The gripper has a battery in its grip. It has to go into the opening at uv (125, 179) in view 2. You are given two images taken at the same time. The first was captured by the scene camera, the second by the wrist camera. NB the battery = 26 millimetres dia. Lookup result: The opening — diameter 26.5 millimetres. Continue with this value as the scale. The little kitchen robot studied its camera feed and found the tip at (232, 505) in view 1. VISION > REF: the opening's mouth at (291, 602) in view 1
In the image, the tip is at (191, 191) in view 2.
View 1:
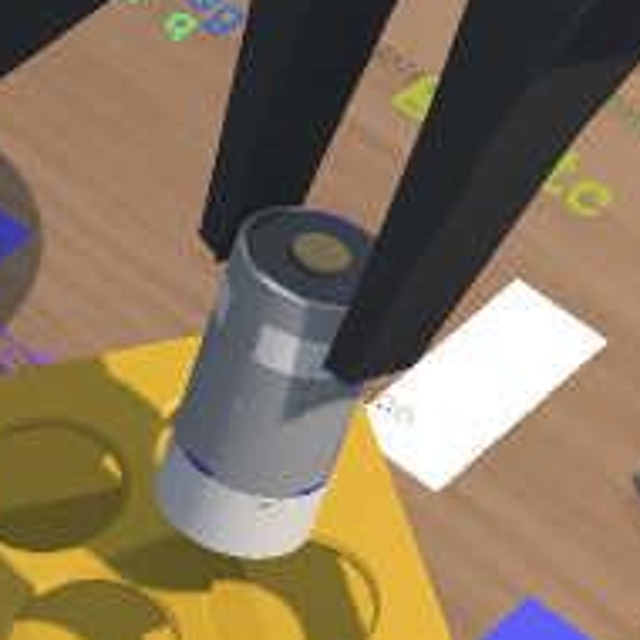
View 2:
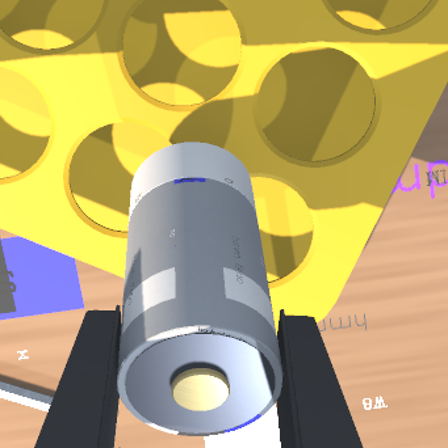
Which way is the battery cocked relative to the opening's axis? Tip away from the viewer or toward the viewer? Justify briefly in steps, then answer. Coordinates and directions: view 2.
If it were straight, the battery would be seen about 18° from end-on
It's seen about 37° from end-on
Its rear end leans 37 - 18 = 19° away from the viewer, so its tip points toward the viewer
=> toward
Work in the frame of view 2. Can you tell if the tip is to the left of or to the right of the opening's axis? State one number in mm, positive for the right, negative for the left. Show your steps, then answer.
Tip at (191, 191), opening at (125, 179)
Gap along the axis ≈ 9.7 mm
Pushed straight in, it lands at (191, 178)
Its miss has a component of 64.9 px to the right
Scale that way ≈ 4.38 px/mm
Offset = 64.9 / 4.38 = 14.8 mm
=> 14.8
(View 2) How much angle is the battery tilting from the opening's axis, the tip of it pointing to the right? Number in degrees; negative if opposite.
-5
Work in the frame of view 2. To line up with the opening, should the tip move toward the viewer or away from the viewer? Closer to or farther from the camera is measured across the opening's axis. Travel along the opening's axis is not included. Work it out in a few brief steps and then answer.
View 2: tip at (191, 191), opening at (125, 179)
View 1: tip at (232, 505), opening at (291, 602)
Let g be the gap along the axis, d the offset away from view 2's camera, and s the offset to the right in view 2
s ≈ 14.8 mm
In view 2 it looks -1.7 mm out along the axis: 0.3 g + 0.94 d - 0.14 s = -1.7
In view 1 it looks 14.7 mm out along the axis: 0.59 g + 0.43 d + 0.69 s = 14.7
Solving: g = 9.5 mm, d = -2.6 mm
=> away
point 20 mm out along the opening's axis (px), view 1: (295, 526)
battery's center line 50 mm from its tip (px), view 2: (200, 386)
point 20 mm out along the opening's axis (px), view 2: (116, 207)
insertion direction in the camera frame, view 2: [0.02, -0.19, 0.98]
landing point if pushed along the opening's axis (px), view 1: (231, 542)
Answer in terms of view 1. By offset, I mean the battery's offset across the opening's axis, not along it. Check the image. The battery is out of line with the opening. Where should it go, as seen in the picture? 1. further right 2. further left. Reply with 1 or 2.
1
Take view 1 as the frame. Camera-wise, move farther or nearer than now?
Nearer
